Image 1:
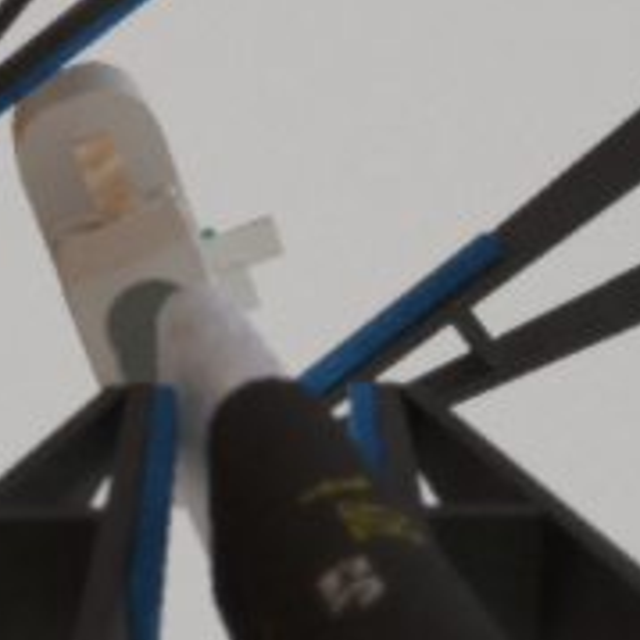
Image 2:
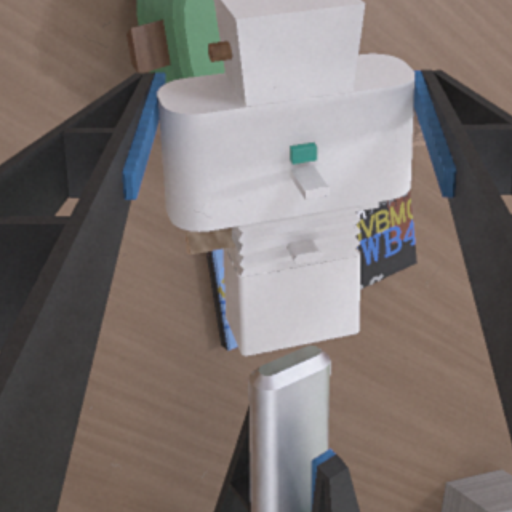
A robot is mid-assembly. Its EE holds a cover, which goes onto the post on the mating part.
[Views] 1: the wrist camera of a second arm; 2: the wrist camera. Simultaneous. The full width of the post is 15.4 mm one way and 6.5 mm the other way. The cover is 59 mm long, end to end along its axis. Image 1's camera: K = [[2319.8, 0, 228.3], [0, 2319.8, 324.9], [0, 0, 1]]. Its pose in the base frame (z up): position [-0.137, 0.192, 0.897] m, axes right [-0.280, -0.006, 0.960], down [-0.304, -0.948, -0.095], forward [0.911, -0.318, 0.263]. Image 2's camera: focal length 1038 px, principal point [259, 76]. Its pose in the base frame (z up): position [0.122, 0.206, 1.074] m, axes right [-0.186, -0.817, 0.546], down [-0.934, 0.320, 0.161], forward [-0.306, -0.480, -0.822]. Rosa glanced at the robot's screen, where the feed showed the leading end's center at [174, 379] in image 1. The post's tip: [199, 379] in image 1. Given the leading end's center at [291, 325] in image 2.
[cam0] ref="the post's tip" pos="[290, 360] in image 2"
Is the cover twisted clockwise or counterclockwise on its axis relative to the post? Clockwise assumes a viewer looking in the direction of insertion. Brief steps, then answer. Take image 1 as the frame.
Across its leading end, its midline runs from [105, 405] to [242, 353]
Matched to the post, that would run from [101, 383] to [246, 375]
So it's rolled about 18° clockwise
Answer: Clockwise
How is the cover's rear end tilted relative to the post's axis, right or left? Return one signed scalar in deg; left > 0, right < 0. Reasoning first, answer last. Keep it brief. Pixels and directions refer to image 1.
Leading end at [174, 379]
50 mm back along its center line: [128, 247]
If it were straight, that would be at [116, 266]
The difference has a component of 12.1 px right
At about 10.06 px/mm, that's 12.1 / 10.06 = 1.2 mm
Its rear end leans asin(1.2 / 50) = 1° that way, so its leading end points left
Answer: -1
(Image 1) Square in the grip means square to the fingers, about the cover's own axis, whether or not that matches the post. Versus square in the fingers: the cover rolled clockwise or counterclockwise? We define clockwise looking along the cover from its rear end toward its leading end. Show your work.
Across its leading end, its midline runs from [105, 405] to [242, 353]
Square in the fingers, that would run from [116, 423] to [232, 335]
So it's rolled about 17° counterclockwise
Answer: Counterclockwise
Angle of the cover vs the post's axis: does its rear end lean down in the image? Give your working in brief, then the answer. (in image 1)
Leading end at [174, 379]
50 mm back along its center line: [128, 247]
If it were straight, that would be at [116, 266]
The difference has a component of 18.7 px up in the image
At about 9.95 px/mm, that's 18.7 / 9.95 = 1.9 mm
Its rear end leans asin(1.9 / 50) = 2° that way, so its leading end points down in the image
Answer: No
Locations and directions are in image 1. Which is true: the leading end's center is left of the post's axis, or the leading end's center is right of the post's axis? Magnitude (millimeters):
Left, 1.2 mm
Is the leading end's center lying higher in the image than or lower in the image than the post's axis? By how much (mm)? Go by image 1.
Lower, 1.3 mm
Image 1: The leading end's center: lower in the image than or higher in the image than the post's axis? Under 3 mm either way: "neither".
neither
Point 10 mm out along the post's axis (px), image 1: [183, 351]
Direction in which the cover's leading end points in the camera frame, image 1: [0.11, 0.24, -0.96]
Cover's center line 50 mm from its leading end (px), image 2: [287, 49]
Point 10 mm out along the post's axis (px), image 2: [290, 310]
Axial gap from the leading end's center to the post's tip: 5.8 mm
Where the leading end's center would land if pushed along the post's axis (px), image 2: [291, 354]
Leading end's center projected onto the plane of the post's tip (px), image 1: [183, 396]
